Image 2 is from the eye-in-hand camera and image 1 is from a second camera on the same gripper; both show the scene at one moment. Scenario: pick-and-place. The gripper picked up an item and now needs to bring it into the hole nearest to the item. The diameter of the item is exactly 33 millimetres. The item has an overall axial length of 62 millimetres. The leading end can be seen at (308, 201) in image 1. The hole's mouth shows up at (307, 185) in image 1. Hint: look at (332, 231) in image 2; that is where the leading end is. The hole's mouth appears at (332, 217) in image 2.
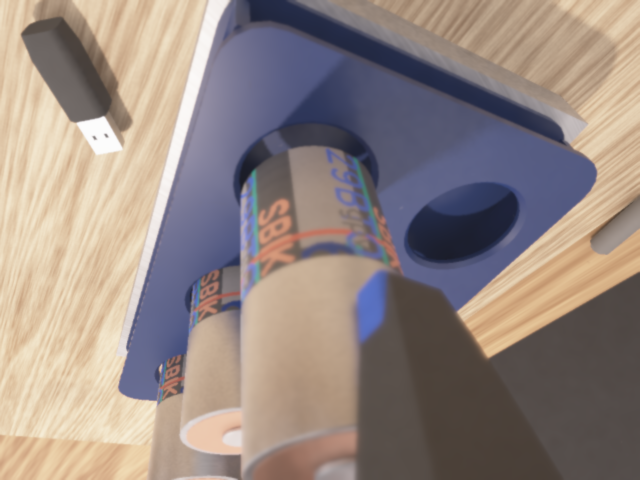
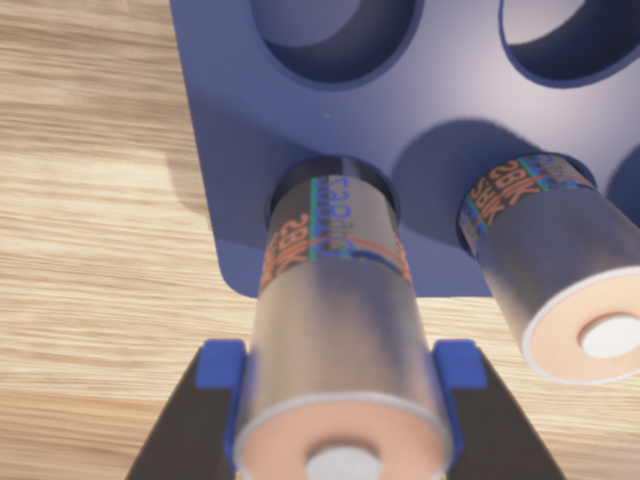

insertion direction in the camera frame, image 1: [-0.12, -0.72, 0.68]
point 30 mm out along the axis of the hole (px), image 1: (322, 276)
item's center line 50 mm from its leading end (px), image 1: (340, 397)
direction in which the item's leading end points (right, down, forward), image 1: [-0.12, -0.72, 0.68]

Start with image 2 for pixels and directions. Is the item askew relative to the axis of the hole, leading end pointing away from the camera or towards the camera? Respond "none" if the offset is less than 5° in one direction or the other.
none
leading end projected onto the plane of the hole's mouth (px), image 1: (305, 185)
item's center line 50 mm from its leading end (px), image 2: (340, 397)
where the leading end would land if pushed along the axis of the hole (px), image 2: (332, 218)

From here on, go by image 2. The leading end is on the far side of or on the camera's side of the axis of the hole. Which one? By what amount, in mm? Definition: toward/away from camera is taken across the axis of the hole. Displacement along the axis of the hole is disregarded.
0 mm
